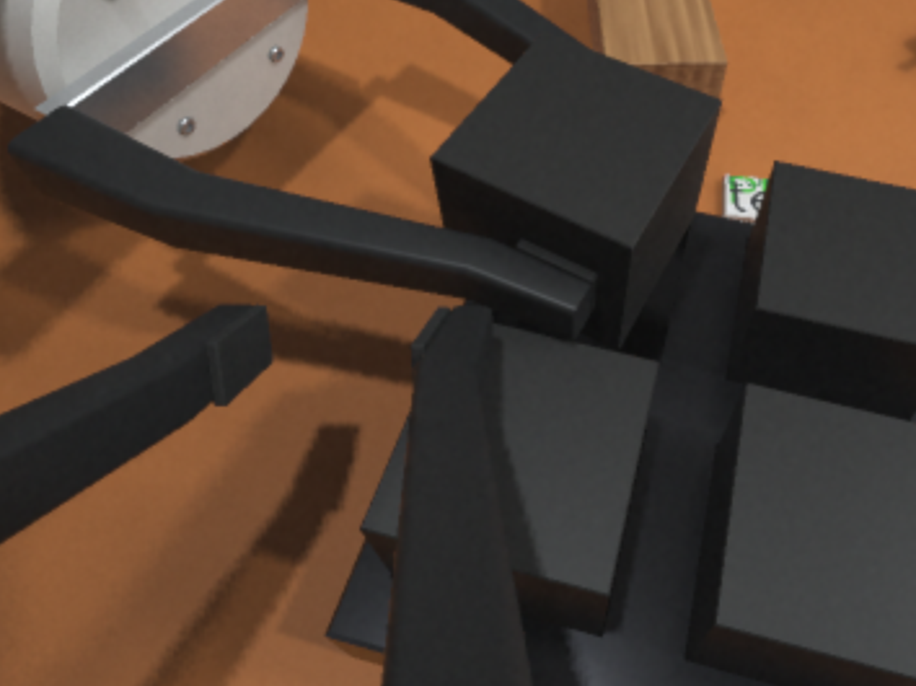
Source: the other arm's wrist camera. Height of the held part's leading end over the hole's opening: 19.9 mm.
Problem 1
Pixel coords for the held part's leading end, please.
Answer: [578, 241]
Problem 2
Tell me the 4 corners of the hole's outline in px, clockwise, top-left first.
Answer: [538, 192], [690, 224], [660, 364], [487, 323]
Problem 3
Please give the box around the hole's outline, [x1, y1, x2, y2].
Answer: [487, 192, 690, 364]
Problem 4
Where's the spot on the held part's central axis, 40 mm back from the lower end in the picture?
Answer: [582, 129]
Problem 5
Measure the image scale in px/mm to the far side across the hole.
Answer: 3.1
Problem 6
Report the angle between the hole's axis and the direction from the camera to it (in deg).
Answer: 33.6°
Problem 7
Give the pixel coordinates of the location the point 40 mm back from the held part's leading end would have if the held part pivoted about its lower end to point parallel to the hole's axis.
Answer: [582, 126]
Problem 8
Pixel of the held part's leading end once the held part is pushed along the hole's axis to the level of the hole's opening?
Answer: [577, 285]
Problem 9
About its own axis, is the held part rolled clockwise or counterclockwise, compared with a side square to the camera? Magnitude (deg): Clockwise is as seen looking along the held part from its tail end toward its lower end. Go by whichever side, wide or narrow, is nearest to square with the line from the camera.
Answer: clockwise, 26.8°
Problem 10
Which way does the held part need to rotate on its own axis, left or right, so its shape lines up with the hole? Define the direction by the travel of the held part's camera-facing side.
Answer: right
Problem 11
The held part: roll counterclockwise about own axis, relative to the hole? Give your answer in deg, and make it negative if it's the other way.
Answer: -13.9
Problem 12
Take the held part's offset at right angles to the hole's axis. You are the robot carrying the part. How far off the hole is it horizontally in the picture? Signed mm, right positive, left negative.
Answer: -4.5 mm
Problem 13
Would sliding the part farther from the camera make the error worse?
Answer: No
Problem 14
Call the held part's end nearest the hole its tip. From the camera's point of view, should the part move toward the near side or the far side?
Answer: Toward the far side.
